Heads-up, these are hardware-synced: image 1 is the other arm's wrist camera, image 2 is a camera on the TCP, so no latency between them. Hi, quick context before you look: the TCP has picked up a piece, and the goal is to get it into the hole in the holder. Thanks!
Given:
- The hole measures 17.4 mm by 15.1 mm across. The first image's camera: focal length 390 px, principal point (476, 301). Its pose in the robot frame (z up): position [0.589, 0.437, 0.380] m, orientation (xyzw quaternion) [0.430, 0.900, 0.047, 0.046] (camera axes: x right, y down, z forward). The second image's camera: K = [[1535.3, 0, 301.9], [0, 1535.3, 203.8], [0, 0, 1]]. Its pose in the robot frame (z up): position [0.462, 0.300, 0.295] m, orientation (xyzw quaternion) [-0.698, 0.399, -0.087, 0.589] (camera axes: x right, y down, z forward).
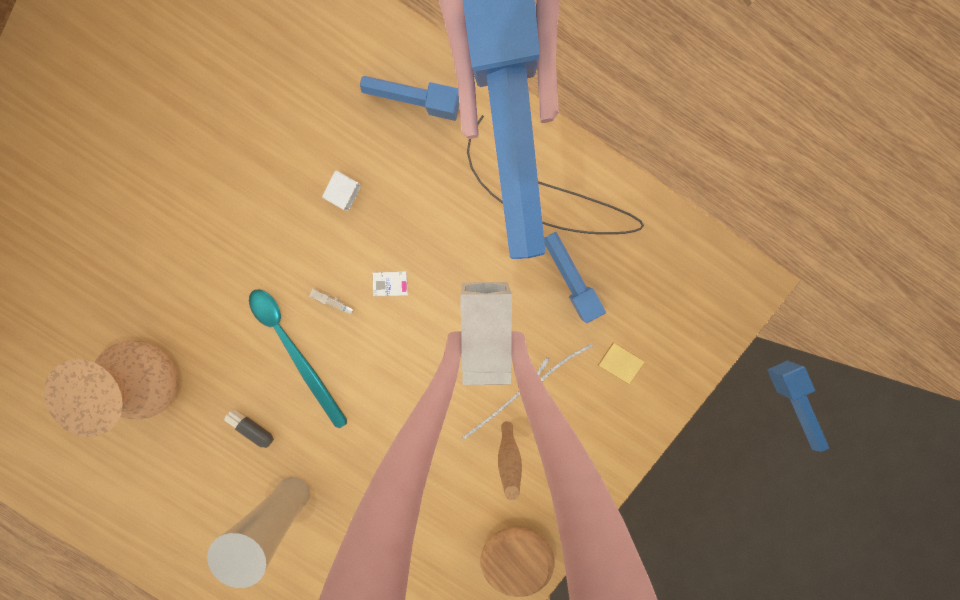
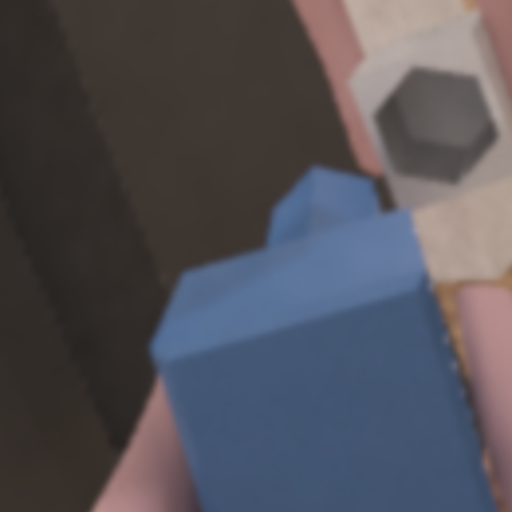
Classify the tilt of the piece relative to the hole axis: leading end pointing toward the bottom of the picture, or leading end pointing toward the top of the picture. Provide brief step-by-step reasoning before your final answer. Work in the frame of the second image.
Leading end at (331, 220)
50 mm back along its center line: (330, 316)
If it were straight, that would be at (265, 337)
The difference has a component of 22.7 px toward the top of the picture
At about 9.78 px/mm, that's 22.7 / 9.78 = 2.3 mm
Its rear end leans asin(2.3 / 50) = 3° that way, so its leading end points toward the bottom of the picture
Answer: down
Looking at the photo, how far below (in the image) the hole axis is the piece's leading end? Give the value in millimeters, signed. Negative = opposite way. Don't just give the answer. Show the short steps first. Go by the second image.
Leading end at (331, 220), hole at (435, 125)
Gap along the axis ≈ 10.8 mm
Pushed straight in, it lands at (341, 202)
Its miss has a component of 79.2 px toward the bottom of the picture
Scale that way ≈ 7.26 px/mm
Offset = 79.2 / 7.26 = 10.9 mm
Answer: 10.9
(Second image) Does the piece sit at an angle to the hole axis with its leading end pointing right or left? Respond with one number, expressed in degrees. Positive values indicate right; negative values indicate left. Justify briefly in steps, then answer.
Leading end at (331, 220)
50 mm back along its center line: (330, 316)
If it were straight, that would be at (265, 337)
The difference has a component of 64.5 px right
At about 10.11 px/mm, that's 64.5 / 10.11 = 6.4 mm
Its rear end leans asin(6.4 / 50) = 7° that way, so its leading end points left
Answer: -7
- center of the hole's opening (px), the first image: (485, 287)
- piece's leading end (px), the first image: (527, 255)
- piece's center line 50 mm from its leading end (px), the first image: (510, 110)
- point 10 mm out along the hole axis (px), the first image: (485, 260)
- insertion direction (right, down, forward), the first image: [0.01, 0.97, 0.26]
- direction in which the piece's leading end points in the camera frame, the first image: [0.15, 0.96, 0.25]
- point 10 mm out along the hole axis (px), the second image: (430, 139)
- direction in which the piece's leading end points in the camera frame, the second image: [0.02, -0.18, 0.98]
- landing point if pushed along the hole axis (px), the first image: (526, 284)
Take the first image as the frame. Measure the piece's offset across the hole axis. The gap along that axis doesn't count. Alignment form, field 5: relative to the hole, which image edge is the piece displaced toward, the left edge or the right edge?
Right edge
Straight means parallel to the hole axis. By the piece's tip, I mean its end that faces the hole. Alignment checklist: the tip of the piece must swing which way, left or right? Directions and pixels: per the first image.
left
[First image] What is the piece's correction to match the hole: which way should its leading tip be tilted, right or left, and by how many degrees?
Left, 8 degrees
